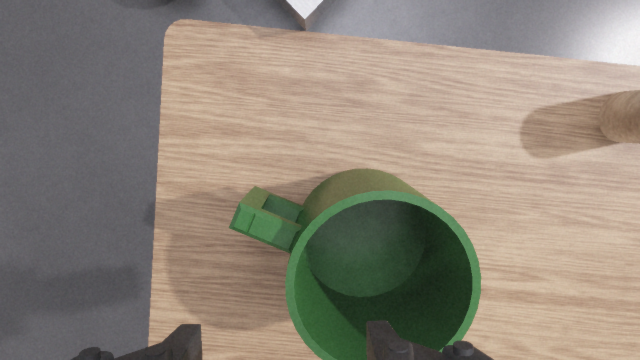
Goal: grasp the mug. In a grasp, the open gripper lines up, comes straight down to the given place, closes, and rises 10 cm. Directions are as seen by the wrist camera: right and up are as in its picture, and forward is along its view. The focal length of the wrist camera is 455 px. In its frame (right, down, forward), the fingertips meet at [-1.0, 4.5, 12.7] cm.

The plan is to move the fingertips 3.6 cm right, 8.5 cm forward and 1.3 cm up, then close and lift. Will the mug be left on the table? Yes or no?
Yes

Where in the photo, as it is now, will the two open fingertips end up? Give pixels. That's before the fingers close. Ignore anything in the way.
[325, 250] and [424, 248]

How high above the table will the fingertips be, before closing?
4.9 cm
